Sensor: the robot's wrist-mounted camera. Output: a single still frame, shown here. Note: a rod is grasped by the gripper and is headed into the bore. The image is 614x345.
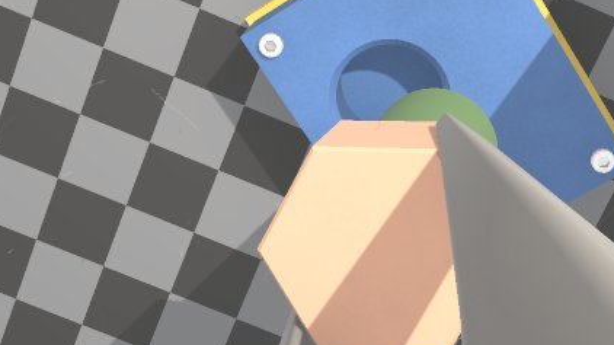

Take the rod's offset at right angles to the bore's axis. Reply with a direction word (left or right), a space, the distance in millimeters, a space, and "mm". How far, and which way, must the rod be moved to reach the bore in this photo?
left 10.5 mm

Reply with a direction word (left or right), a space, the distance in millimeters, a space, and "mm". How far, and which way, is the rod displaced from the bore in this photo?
right 10.5 mm

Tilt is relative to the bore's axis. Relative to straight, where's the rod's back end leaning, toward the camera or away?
It's leaning toward the camera.

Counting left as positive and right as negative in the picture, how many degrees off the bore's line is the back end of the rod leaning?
9°

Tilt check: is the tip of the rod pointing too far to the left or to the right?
right

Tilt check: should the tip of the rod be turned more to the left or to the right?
left

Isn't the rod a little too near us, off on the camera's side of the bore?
Yes

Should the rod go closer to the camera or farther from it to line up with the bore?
Farther
